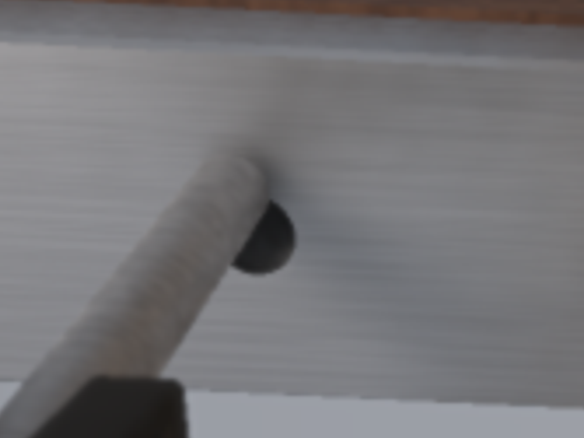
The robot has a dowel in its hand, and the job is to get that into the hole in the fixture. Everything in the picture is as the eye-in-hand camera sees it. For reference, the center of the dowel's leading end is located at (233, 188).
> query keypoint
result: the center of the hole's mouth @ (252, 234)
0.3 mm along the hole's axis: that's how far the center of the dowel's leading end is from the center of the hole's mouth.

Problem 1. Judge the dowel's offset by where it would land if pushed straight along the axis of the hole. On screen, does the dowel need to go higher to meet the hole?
No
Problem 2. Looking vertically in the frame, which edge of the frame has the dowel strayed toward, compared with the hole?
The top edge
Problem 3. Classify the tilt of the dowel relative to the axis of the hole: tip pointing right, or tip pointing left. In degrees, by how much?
Right, 1 degree
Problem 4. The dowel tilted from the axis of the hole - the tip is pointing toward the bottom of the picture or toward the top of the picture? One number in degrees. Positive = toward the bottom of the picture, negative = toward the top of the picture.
-3
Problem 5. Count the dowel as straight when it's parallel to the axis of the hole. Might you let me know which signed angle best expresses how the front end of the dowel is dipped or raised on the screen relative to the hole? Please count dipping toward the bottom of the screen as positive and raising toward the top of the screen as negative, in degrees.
-3°
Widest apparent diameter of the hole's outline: 90 px
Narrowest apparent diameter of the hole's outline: 77 px
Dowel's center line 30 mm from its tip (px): (142, 314)
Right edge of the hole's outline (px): (295, 234)
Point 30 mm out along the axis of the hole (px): (171, 352)
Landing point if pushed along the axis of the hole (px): (233, 187)
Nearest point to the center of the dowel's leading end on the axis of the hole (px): (252, 235)
